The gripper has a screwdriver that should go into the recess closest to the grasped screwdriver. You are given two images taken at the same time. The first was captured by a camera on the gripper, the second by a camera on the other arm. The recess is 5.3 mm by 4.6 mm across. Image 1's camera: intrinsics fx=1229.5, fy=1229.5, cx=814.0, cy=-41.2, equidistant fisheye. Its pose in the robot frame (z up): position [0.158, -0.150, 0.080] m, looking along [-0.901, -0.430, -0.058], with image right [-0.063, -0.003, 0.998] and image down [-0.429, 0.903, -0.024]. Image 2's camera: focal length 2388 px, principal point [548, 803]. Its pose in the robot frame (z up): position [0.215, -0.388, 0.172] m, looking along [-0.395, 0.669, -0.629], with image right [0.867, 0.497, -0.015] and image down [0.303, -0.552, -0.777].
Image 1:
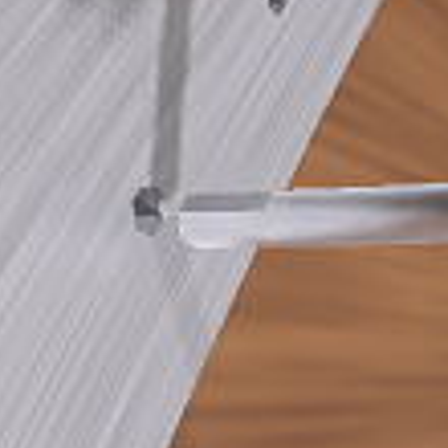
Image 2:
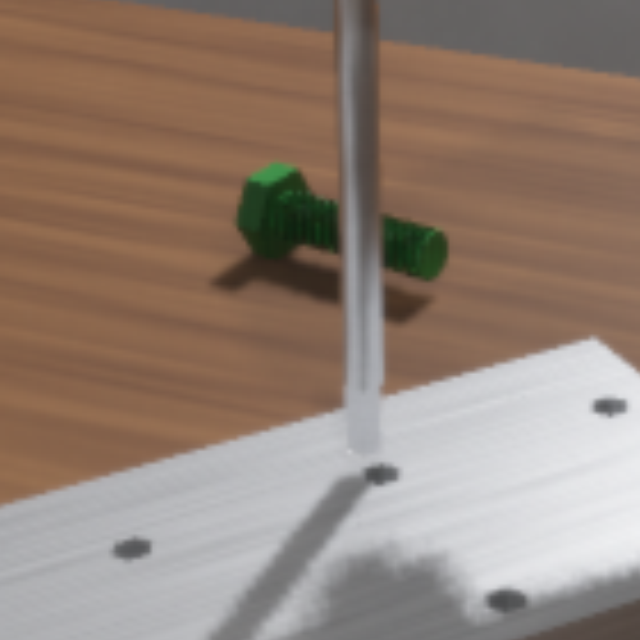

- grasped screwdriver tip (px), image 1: [190, 221]
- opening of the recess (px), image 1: [148, 208]
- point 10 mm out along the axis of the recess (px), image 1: [239, 214]
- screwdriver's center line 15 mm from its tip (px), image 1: [326, 217]
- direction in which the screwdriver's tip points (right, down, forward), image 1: [-0.99, 0.11, 0.12]
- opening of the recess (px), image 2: [380, 474]
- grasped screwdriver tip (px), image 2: [365, 446]
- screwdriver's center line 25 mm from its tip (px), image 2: [361, 275]
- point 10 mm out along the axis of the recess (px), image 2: [375, 405]
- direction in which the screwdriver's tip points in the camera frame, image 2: [-0.04, 0.72, 0.69]
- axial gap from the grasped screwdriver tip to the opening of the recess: 3.4 mm
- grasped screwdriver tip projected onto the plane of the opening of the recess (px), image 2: [366, 468]
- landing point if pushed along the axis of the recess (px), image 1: [161, 219]
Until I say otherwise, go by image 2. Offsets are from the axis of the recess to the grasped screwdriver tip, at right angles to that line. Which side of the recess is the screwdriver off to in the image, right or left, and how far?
Left, 1.6 mm
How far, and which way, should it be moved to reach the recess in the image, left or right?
1.6 mm right
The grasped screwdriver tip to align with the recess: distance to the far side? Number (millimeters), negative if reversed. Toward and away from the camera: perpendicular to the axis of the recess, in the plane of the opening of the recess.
-1.6
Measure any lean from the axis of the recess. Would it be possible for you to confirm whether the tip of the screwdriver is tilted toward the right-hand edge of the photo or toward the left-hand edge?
It is tilted toward the left-hand edge.
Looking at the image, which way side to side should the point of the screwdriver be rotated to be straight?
Right
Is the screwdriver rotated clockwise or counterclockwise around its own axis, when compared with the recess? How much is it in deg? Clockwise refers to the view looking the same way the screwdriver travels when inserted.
Hard to tell from this view: probably between 11 degrees clockwise and 17 degrees counterclockwise. A closer look or another angle would help.
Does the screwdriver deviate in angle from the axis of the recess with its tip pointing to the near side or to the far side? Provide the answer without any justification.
far side
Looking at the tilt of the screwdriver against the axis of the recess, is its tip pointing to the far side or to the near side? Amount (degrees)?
5 degrees to the far side
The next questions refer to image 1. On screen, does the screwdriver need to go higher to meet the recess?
Yes
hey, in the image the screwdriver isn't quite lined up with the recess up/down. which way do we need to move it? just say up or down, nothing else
up
